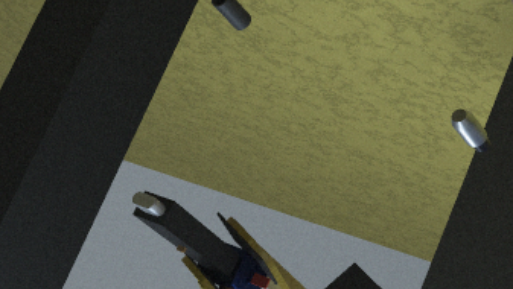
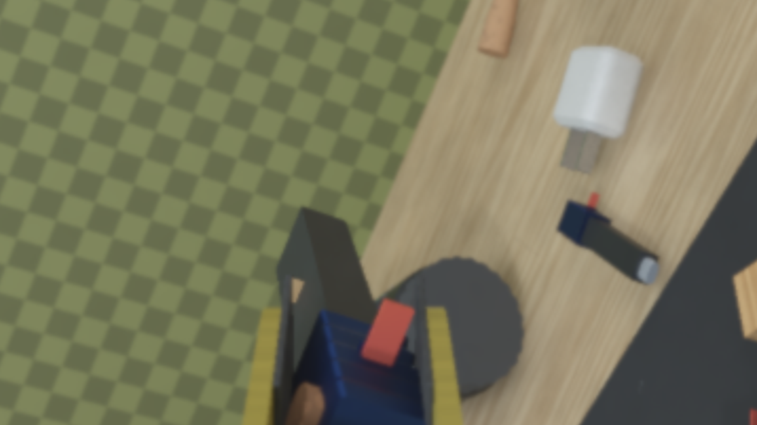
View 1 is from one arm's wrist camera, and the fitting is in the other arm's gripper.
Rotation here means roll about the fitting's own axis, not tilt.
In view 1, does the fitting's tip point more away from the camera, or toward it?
toward

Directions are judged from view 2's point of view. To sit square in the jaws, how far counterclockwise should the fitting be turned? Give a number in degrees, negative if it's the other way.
22
